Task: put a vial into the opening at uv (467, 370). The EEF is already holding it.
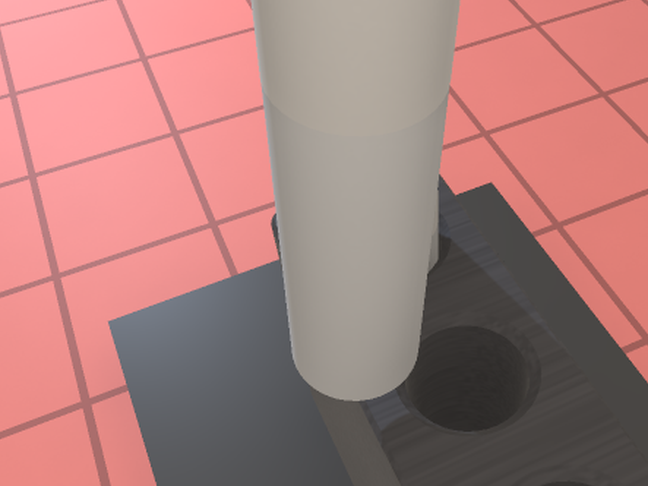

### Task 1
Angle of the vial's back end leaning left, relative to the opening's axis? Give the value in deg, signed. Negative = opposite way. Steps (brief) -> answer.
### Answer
Lower end at x=355, y=347
50 mm back along its center line: x=356, y=116
If it were straight, that would be at x=318, y=101
The difference has a component of 37.4 px right
At about 8.74 px/mm, that's 37.4 / 8.74 = 4.3 mm
Its back end leans asin(4.3 / 50) = 5° that way, so its lower end points left
Answer: -5
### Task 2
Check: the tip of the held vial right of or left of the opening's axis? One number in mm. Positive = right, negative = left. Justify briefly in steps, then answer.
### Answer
Lower end at x=355, y=347, opening at x=467, y=370
Gap along the axis ≈ 8.9 mm
Pushed straight in, it lands at x=359, y=377
Its miss has a component of 107.4 px left
Scale that way ≈ 5.86 px/mm
Offset = 107.4 / 5.86 = 18.3 mm
Answer: -18.3
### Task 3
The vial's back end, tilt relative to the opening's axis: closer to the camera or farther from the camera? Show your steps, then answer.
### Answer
Lower end at x=355, y=347
50 mm back along its center line: x=356, y=116
If it were straight, that would be at x=318, y=101
The difference has a component of 15.8 px closer to the camera
At about 5.59 px/mm, that's 15.8 / 5.59 = 2.8 mm
Its back end leans asin(2.8 / 50) = 3° that way, so its lower end points farther from the camera
Answer: closer
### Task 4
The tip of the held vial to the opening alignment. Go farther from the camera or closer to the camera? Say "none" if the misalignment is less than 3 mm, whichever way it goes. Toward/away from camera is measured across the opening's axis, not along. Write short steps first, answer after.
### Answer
Lower end at x=355, y=347, opening at x=467, y=370
Gap along the axis ≈ 8.9 mm
Pushed straight in, it lands at x=359, y=377
Its miss has a component of 0.9 px closer to the camera
Scale that way ≈ 4.97 px/mm
Offset = 0.9 / 4.97 = 0.2 mm
Answer: none
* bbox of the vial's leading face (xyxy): [298, 301, 411, 397]
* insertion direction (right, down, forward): [0.01, 0.64, 0.77]
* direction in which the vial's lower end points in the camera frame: [-0.07, 0.60, 0.80]
